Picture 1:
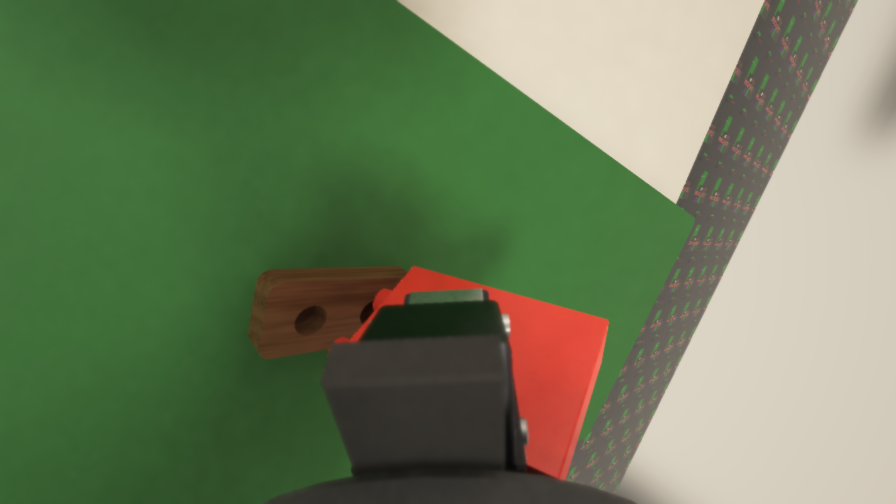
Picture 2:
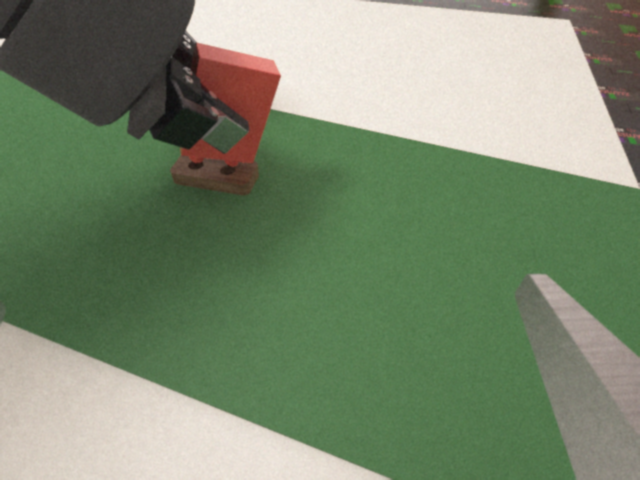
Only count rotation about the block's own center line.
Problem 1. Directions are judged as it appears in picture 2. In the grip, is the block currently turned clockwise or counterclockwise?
Counterclockwise

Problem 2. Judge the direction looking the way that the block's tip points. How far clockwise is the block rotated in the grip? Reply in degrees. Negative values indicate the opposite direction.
-5
